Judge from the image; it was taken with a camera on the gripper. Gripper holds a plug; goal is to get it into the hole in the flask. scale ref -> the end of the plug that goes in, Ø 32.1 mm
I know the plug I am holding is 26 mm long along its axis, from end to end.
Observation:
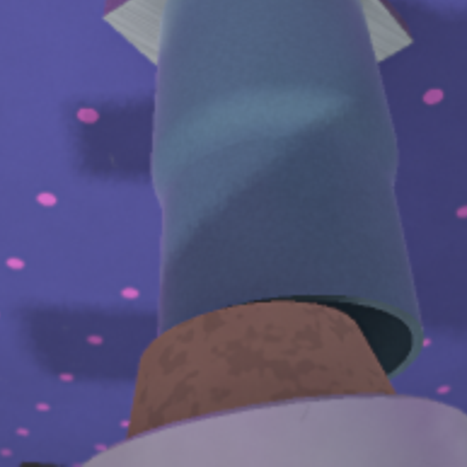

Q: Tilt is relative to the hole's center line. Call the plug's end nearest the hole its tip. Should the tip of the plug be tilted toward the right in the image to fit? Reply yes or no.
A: yes
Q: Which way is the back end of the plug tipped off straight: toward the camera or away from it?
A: The back end is tipped toward the camera.
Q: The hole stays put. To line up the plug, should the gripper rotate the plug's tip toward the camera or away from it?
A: Rotate the tip 3° toward the camera.
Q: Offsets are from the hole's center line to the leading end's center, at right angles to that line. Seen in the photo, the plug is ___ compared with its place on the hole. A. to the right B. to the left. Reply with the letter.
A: B
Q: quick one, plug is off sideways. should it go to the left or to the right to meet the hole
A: to the right
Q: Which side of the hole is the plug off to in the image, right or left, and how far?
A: Left, 5.0 mm
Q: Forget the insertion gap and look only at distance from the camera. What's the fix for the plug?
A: Move it away from the camera.
